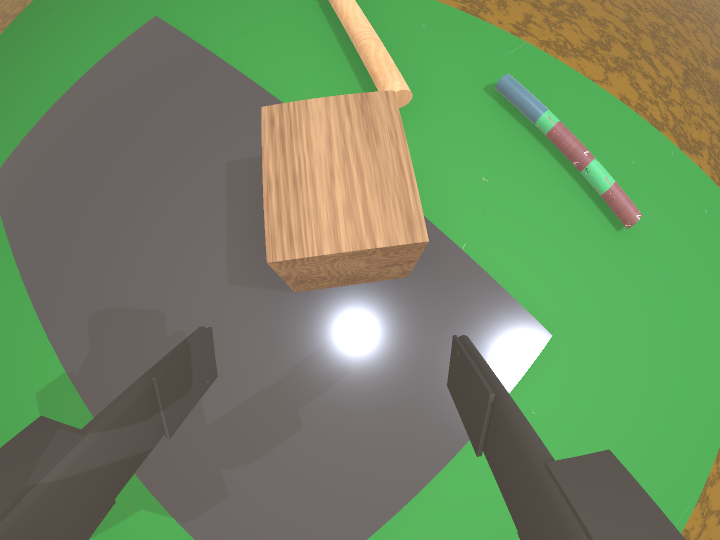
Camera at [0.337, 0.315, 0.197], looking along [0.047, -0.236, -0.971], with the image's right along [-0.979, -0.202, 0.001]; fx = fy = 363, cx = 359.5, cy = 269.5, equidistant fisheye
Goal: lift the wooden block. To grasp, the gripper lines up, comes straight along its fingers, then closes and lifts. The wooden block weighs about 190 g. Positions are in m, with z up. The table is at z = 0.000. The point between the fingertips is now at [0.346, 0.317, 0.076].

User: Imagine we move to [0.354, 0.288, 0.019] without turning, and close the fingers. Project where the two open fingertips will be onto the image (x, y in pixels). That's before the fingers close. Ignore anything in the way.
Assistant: [257, 296] and [416, 300]

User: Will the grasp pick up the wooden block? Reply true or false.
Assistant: false
